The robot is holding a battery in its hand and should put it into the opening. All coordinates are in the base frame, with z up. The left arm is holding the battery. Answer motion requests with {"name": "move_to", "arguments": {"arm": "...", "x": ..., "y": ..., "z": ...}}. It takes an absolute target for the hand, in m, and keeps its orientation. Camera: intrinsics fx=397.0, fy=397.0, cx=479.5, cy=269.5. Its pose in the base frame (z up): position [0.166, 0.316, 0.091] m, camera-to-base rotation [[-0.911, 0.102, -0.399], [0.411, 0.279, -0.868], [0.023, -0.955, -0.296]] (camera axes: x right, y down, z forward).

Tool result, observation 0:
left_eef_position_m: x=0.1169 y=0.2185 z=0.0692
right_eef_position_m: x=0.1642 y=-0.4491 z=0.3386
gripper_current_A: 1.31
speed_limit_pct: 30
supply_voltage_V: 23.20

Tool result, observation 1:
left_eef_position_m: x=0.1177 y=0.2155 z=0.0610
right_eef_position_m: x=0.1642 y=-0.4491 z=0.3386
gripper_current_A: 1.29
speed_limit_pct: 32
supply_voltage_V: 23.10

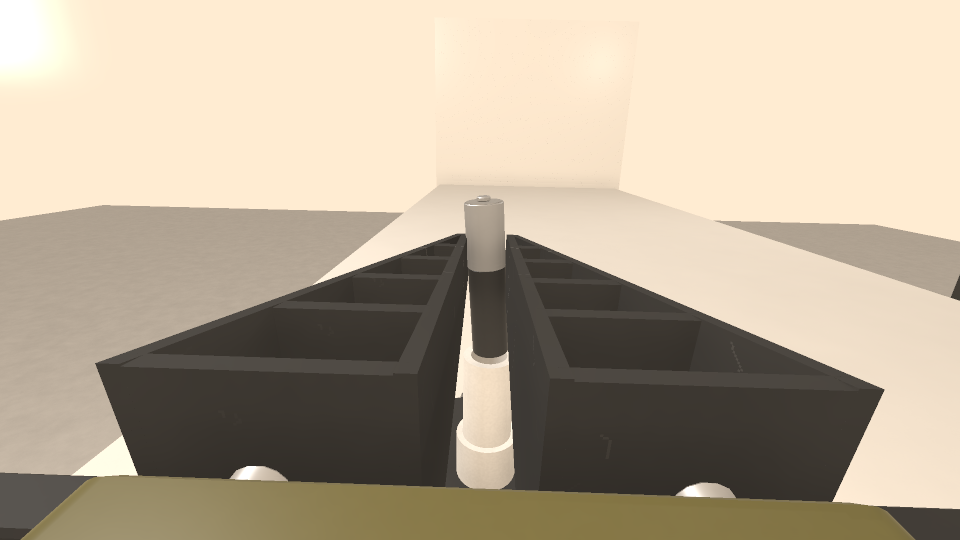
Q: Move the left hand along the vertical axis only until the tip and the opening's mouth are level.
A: {"name": "move_to", "arguments": {"arm": "left", "x": 0.1177, "y": 0.2155, "z": 0.0570}}
